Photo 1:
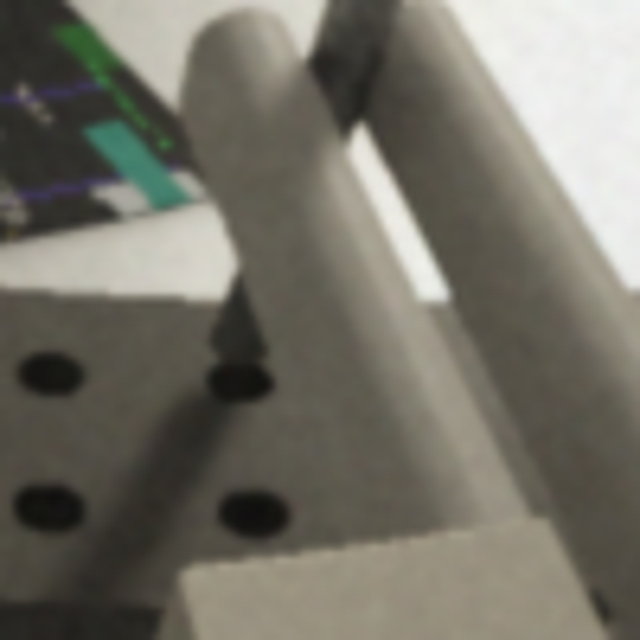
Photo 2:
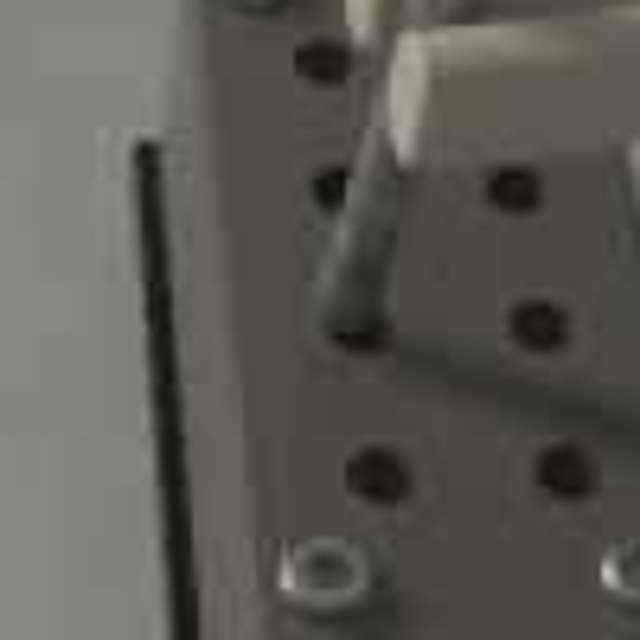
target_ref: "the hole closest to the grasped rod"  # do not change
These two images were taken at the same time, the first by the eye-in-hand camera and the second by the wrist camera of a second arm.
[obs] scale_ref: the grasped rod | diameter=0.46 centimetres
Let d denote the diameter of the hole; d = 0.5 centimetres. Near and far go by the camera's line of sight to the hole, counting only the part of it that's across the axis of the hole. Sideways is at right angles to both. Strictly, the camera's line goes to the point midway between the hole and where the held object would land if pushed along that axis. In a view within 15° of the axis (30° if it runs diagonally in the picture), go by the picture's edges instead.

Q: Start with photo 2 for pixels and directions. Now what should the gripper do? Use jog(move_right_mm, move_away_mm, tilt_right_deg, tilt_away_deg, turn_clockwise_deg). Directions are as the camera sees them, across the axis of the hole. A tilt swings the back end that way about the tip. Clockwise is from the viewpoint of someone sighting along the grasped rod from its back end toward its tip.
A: jog(1.5, 0.7, -7, -3, 0)
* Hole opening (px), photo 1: [240, 381]
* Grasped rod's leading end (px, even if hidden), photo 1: [239, 345]
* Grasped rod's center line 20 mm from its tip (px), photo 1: [305, 171]
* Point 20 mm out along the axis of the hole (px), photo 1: [296, 186]
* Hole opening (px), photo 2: [361, 327]
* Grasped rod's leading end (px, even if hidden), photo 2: [343, 310]
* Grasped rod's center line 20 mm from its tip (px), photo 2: [407, 117]
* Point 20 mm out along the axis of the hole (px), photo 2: [389, 139]
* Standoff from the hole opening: 0.24 cm
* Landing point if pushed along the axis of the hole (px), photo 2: [340, 331]
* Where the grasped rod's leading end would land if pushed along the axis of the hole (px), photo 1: [233, 366]
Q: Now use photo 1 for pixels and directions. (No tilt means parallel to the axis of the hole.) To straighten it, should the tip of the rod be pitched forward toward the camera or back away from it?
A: The tip should be pitched forward toward the camera.
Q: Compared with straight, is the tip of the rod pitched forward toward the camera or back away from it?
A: The tip is pitched back away from the camera.
